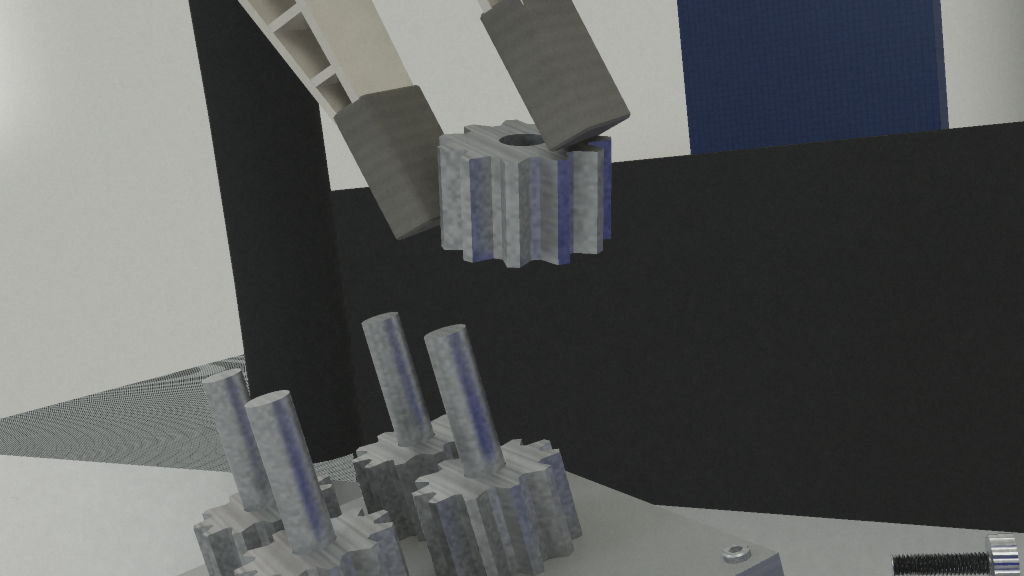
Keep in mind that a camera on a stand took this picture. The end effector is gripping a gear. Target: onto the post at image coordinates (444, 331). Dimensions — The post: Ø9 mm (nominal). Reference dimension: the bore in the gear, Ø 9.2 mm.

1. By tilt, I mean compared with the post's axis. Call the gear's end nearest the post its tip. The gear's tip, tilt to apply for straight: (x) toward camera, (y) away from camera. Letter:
x
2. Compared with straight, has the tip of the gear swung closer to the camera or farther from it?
farther
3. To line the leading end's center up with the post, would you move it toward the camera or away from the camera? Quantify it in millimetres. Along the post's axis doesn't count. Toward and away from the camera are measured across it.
16.6 mm away
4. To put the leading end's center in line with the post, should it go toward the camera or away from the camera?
Away
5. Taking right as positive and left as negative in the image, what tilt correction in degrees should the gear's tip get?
13°
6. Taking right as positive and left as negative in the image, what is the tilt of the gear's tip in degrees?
-13°
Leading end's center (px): [525, 238]
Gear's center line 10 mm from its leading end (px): [524, 188]
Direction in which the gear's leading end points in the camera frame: [0.02, 0.93, 0.36]
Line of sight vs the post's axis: 78°
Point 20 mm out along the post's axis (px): [417, 239]
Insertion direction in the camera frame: [0.26, 0.95, 0.18]
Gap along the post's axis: 16.6 mm
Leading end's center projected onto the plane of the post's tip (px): [548, 320]
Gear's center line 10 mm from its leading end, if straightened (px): [511, 188]
